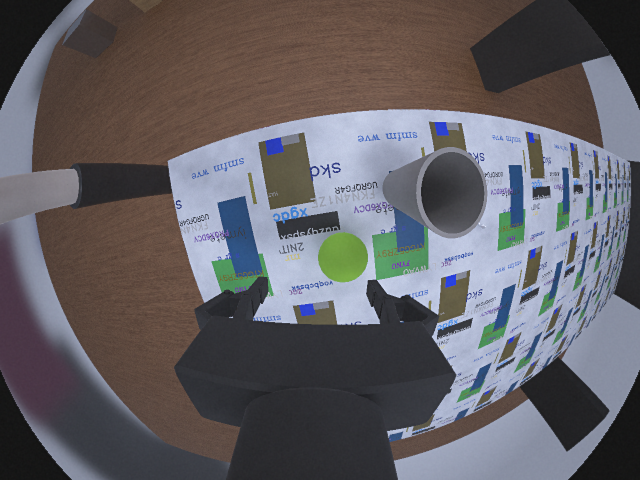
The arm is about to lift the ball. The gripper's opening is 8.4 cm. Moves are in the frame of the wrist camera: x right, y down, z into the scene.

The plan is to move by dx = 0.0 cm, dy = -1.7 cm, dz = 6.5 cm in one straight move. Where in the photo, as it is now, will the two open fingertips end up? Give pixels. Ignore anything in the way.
[281, 258] and [355, 260]

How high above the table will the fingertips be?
1.1 cm

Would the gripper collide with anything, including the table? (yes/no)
yes

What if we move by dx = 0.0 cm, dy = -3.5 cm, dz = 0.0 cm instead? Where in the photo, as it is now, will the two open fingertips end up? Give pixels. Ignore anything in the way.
[267, 243] and [367, 245]

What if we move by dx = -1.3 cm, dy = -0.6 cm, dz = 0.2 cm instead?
[254, 276] and [352, 279]
